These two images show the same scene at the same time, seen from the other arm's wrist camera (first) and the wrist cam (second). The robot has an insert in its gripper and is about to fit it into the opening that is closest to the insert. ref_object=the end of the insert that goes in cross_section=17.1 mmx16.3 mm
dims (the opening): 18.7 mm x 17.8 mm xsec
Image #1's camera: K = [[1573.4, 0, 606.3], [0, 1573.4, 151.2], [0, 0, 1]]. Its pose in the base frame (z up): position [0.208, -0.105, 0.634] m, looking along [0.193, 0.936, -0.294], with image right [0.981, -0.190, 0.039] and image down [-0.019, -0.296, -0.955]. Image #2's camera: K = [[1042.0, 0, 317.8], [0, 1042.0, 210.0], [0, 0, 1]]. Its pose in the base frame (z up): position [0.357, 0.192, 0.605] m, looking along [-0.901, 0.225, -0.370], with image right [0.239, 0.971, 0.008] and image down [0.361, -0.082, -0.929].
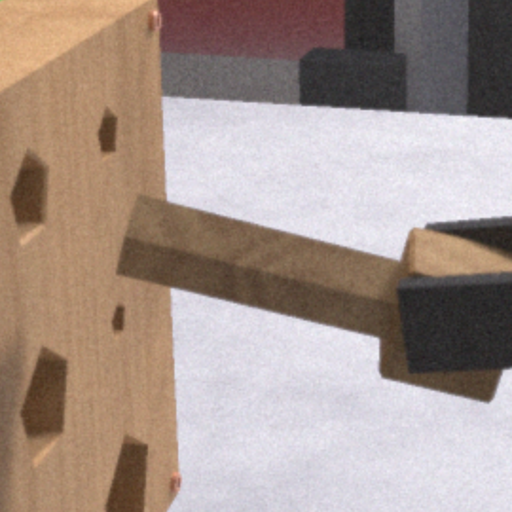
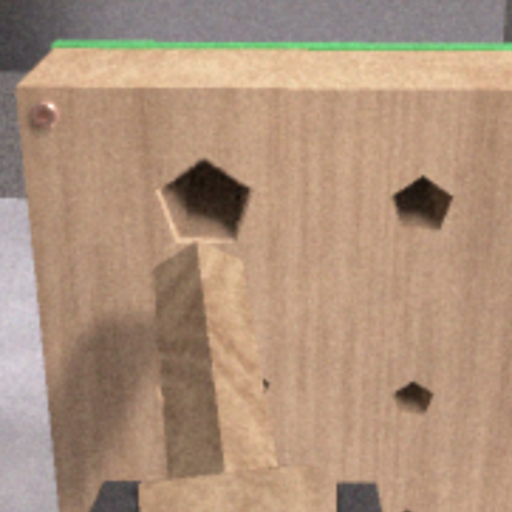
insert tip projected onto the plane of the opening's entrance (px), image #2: (208, 235)
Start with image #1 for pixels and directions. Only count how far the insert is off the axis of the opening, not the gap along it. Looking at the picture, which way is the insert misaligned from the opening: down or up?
Down
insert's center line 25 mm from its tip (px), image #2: (209, 369)
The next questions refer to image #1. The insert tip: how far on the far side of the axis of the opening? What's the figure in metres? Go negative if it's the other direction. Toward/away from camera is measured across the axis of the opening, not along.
+0.003
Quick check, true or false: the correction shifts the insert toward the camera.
True
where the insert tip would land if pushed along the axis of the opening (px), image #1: (34, 227)
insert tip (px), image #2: (198, 275)
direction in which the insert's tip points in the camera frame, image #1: [-0.94, -0.26, -0.21]
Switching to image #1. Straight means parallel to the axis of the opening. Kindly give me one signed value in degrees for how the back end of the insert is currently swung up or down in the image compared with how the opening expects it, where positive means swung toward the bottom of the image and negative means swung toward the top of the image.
+12°
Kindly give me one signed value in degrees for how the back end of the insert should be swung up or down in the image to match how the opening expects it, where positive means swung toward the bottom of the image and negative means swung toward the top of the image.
-12°
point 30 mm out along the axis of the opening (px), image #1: (175, 204)
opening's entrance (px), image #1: (31, 196)
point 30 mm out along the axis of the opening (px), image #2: (188, 264)
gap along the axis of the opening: 0.020 m
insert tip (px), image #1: (127, 232)
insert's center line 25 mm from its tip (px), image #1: (247, 262)
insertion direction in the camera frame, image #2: [0.00, -0.37, 0.93]
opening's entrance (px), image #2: (204, 204)
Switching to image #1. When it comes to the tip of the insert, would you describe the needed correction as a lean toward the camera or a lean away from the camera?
Away
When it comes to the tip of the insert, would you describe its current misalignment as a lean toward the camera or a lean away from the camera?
Toward
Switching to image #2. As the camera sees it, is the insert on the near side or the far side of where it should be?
the far side
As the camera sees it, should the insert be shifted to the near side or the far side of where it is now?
the near side
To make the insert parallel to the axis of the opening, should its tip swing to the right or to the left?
right
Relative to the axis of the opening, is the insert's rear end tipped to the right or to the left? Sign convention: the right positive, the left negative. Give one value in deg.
+13
